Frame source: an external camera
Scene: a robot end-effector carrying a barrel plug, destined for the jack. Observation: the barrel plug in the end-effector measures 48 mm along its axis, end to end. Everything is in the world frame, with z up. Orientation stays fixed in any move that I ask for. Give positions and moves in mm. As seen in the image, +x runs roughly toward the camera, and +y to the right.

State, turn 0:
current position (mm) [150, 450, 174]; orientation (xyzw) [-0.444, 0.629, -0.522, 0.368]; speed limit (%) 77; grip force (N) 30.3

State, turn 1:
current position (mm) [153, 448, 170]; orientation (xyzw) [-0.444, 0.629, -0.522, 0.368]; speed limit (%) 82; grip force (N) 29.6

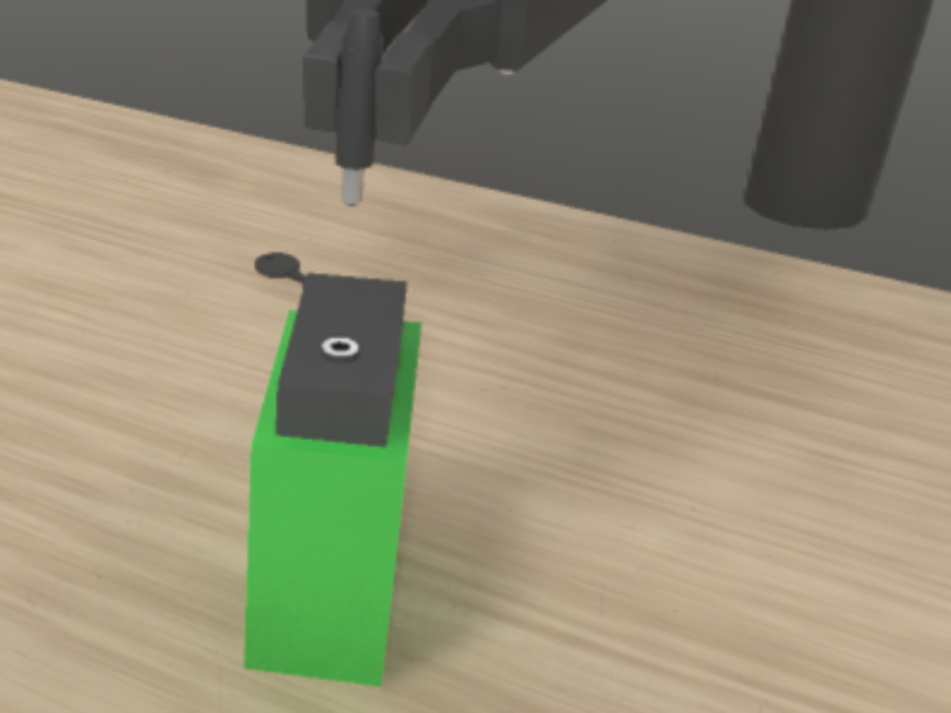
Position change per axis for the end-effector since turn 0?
[3, -2, -4]
